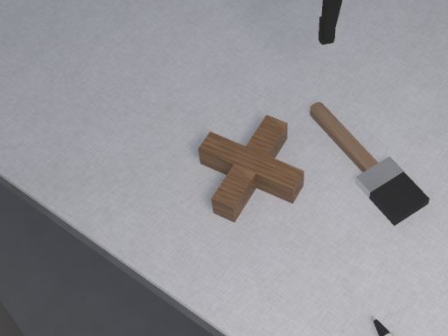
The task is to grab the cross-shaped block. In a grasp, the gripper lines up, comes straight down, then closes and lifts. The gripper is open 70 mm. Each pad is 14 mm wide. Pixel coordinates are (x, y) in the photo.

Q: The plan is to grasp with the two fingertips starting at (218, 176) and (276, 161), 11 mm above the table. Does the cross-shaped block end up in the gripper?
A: Yes
